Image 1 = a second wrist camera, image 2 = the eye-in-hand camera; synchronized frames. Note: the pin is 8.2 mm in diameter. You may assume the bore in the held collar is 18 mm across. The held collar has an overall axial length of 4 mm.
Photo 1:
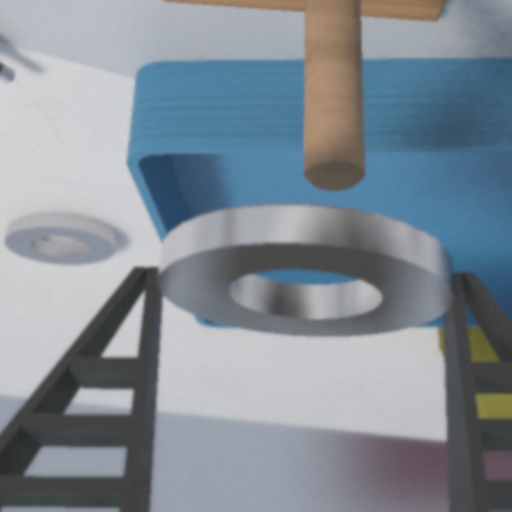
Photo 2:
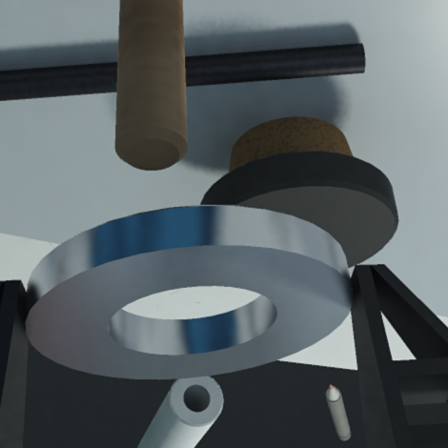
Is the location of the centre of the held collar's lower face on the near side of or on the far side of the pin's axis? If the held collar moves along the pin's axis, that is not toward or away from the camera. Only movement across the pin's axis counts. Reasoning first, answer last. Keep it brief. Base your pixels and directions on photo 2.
Photo 2: leading end at [190, 286], pin at [151, 155]
Photo 1: leading end at [306, 260], pin at [334, 181]
Let g be the gap along the axis, d the offset away from photo 2's camera, and s the offset to the right in photo 2
s ≈ 4.0 mm
In photo 2 it looks 14.3 mm out along the axis: 0.82 g + 0.58 d - 0.02 s = 14.3
In photo 1 it looks 9.4 mm out along the axis: 0.91 g - 0.41 d - 0.04 s = 9.4
Solving: g = 13.2 mm, d = 6.1 mm
So: Far side

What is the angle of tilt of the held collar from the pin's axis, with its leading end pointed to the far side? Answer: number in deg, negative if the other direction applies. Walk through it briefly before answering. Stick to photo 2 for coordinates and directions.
Leading end at [190, 286]
10 mm back along its center line: [198, 375]
If it were straight, that would be at [193, 375]
The difference has a component of 0.0 px to the near side
At about 3.32 px/mm, that's 0.0 / 3.32 = 0.0 mm
Its tail end leans asin(0.0 / 10) = 0° that way
So: 0

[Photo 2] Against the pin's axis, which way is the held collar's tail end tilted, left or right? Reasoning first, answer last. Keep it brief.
Leading end at [190, 286]
10 mm back along its center line: [198, 375]
If it were straight, that would be at [193, 375]
The difference has a component of 4.7 px right
At about 9.82 px/mm, that's 4.7 / 9.82 = 0.5 mm
Its tail end leans asin(0.5 / 10) = 3° that way, so its leading end points left
So: Right
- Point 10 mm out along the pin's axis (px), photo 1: [335, 253]
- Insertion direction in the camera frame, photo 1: [0.00, -0.87, 0.49]
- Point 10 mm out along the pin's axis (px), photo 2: [151, 233]
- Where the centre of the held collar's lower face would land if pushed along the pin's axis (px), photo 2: [187, 184]
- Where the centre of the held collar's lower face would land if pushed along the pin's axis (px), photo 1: [307, 160]
